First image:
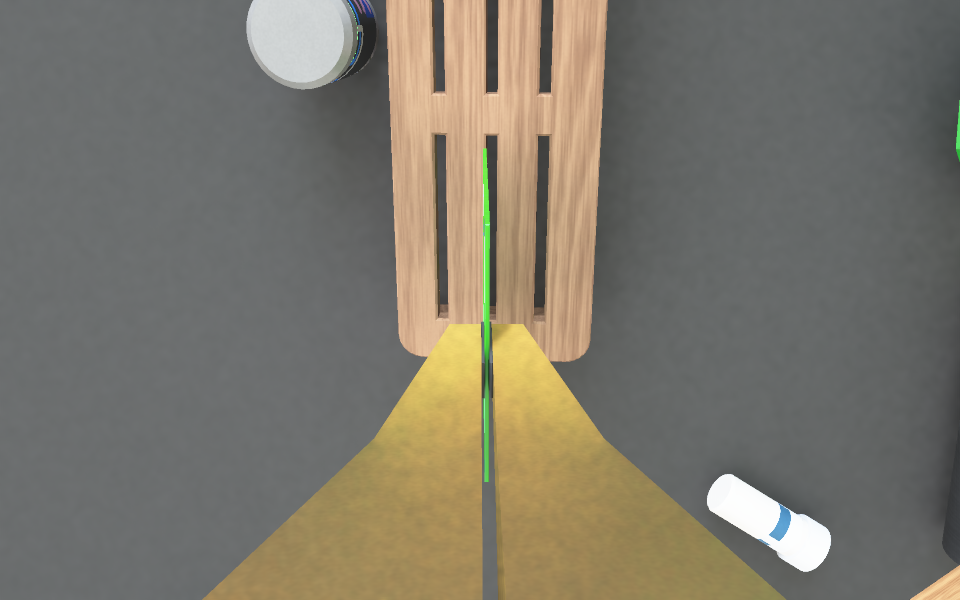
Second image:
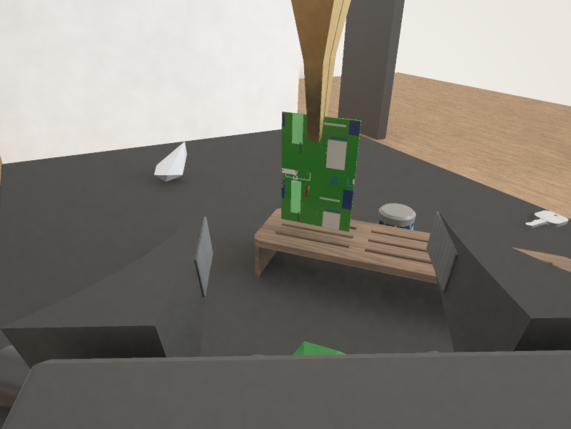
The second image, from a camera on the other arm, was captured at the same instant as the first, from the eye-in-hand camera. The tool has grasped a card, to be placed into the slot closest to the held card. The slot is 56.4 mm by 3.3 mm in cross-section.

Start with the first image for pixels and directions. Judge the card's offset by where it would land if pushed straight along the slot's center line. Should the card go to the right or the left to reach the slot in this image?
The right
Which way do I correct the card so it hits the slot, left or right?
right
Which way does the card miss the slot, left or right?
left
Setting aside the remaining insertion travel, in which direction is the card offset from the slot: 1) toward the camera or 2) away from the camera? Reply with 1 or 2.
2
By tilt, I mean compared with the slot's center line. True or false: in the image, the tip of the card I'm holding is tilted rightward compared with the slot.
False
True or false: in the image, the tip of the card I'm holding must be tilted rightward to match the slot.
True
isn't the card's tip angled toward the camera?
no
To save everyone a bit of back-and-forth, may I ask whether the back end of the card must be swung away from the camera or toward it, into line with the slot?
Away
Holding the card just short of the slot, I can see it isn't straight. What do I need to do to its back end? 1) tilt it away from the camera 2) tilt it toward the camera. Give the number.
1
